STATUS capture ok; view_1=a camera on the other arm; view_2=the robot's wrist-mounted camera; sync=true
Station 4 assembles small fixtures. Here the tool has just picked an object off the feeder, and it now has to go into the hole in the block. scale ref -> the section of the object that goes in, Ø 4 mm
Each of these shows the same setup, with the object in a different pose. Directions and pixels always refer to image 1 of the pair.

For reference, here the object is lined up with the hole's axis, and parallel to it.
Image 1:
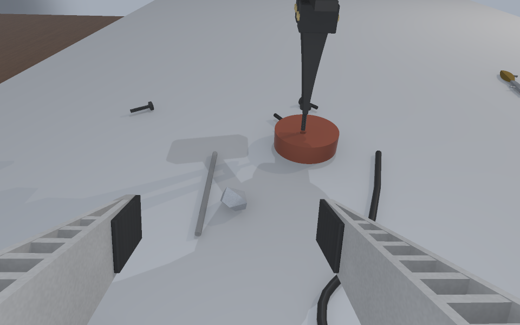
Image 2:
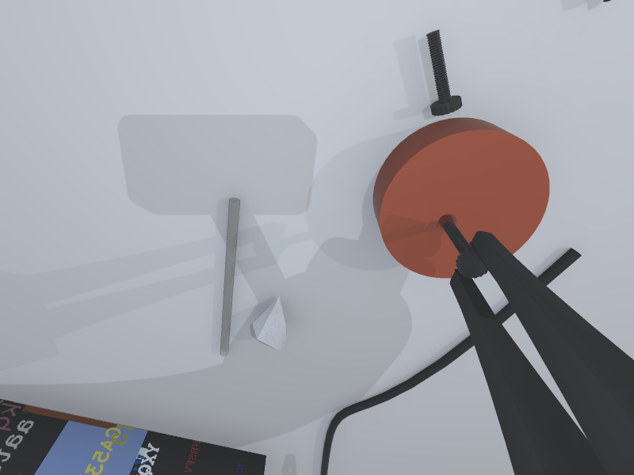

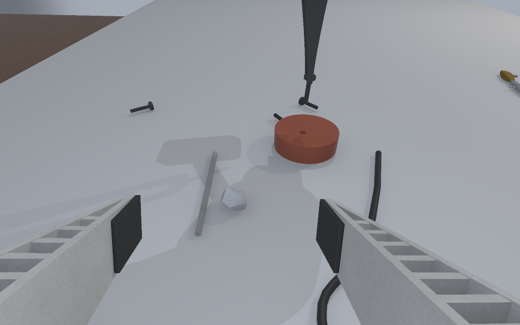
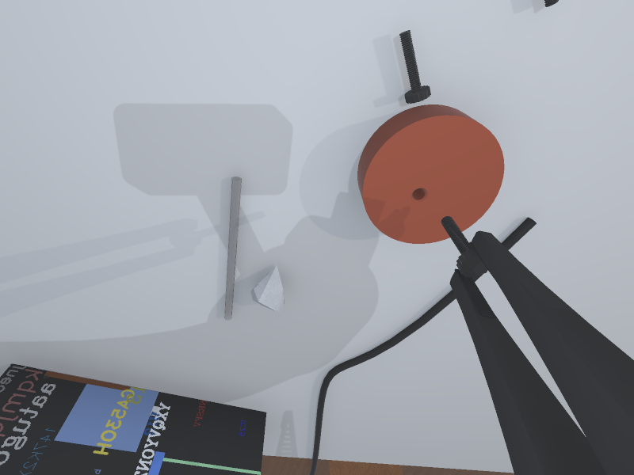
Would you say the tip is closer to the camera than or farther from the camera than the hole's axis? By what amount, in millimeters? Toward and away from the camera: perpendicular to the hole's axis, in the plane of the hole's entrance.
farther, 4 mm
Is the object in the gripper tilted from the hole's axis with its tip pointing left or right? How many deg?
left, 2.9°
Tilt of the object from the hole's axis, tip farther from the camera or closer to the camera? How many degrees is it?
farther, 2.1°
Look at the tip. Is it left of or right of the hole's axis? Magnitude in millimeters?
0 mm
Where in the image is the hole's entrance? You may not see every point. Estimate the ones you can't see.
[302, 132]
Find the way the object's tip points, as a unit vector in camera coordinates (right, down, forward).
[-0.05, 0.77, 0.64]

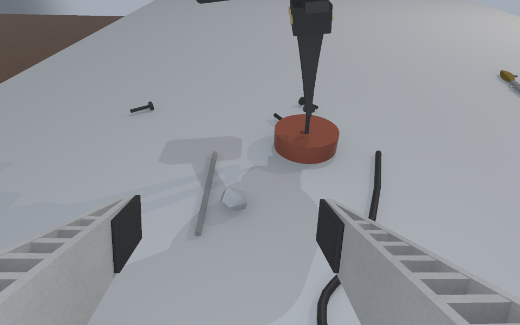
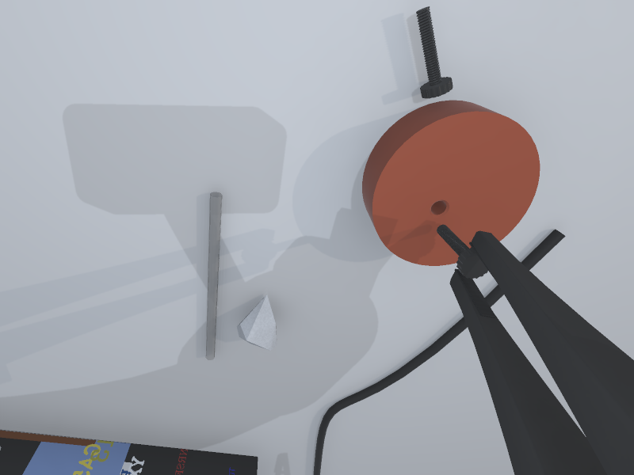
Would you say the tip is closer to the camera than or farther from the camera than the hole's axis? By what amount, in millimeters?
closer, 6 mm
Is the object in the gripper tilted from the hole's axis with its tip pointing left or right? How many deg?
right, 0.8°
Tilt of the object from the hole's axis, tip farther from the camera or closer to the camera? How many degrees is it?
closer, 4.6°
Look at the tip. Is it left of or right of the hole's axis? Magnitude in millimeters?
right, 3 mm
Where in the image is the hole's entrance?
[302, 132]
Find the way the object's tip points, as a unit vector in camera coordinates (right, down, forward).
[-0.01, 0.85, 0.53]

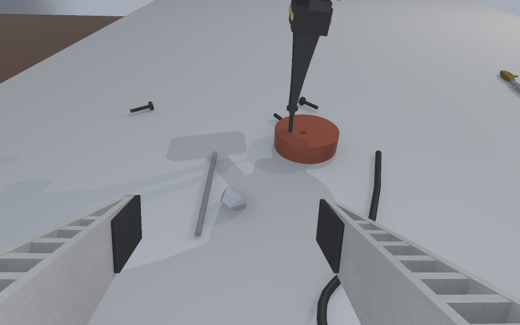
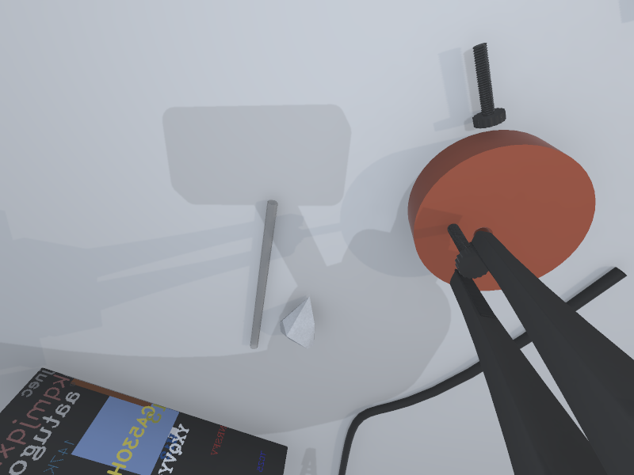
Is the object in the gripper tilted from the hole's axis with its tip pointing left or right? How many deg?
right, 0.2°
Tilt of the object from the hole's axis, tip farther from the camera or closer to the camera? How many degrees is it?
closer, 3.5°
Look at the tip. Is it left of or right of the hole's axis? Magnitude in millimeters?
left, 11 mm
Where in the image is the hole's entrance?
[302, 132]
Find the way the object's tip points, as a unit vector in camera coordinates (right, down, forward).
[-0.02, 0.83, 0.55]

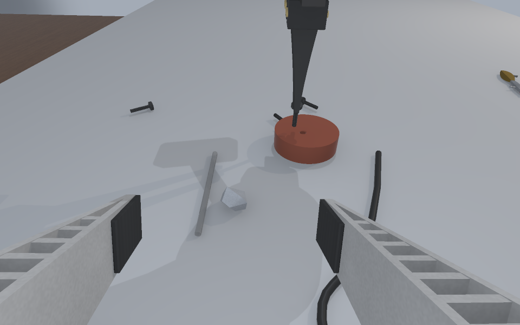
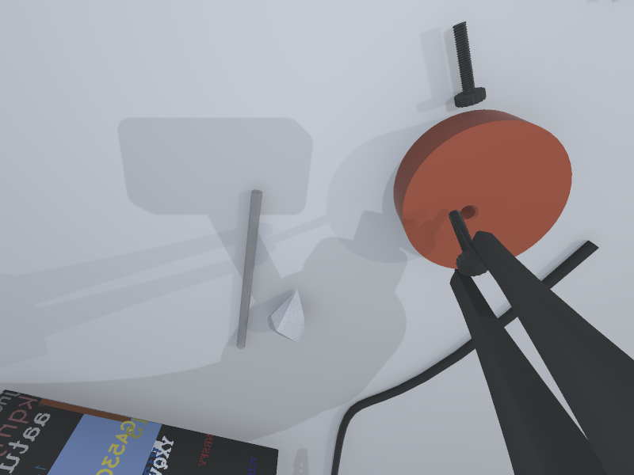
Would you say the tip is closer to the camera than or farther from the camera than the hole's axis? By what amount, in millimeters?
0 mm
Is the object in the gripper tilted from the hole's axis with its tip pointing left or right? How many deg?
left, 2.2°
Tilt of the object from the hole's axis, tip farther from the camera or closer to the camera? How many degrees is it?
farther, 12.4°
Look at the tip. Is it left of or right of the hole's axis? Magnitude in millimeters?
left, 8 mm
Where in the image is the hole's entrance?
[302, 132]
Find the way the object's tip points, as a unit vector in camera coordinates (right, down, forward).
[-0.02, 0.65, 0.76]
